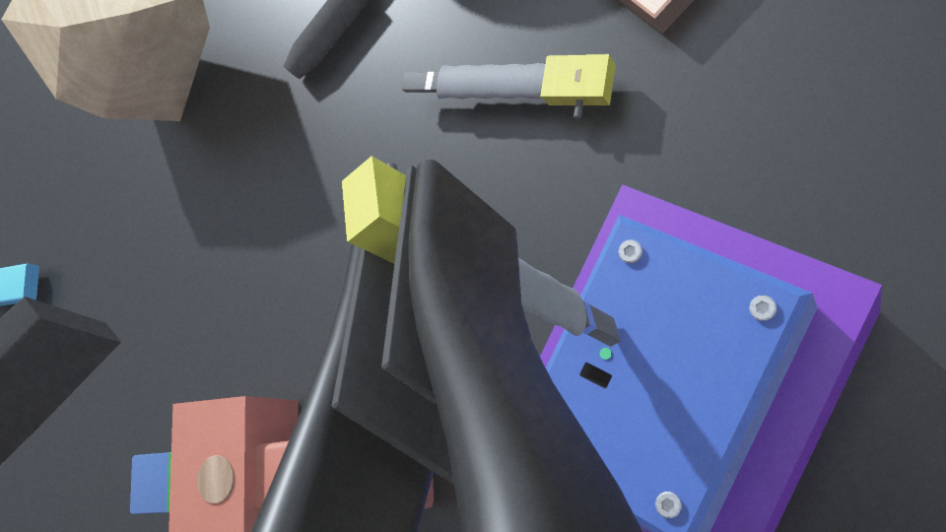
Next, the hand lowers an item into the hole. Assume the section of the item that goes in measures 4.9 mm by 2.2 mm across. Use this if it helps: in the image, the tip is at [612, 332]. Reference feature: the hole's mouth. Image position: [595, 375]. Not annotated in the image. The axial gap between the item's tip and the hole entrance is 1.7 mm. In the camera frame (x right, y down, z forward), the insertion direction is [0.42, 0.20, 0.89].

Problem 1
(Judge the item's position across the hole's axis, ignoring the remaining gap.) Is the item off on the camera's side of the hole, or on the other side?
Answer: the camera's side
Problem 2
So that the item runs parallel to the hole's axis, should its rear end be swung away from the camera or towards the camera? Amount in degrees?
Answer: 22° towards
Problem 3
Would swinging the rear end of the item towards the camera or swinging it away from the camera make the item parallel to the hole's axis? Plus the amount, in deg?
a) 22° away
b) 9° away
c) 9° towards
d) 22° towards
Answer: d
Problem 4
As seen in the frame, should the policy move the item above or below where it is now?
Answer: Below
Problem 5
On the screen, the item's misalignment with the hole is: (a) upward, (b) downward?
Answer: (a) upward
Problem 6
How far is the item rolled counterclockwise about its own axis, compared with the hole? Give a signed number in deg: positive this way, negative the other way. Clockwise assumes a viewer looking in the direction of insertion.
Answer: -40
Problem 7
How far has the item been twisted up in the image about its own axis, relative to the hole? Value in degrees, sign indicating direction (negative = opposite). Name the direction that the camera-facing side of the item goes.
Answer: -40
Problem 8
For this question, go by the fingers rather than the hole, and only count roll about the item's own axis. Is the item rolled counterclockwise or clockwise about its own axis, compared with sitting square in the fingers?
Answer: Clockwise
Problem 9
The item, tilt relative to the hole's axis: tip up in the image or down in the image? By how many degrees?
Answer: 4° down
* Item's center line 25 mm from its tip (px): [519, 282]
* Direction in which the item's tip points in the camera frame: [0.67, 0.36, 0.65]
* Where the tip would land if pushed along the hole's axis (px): [615, 333]
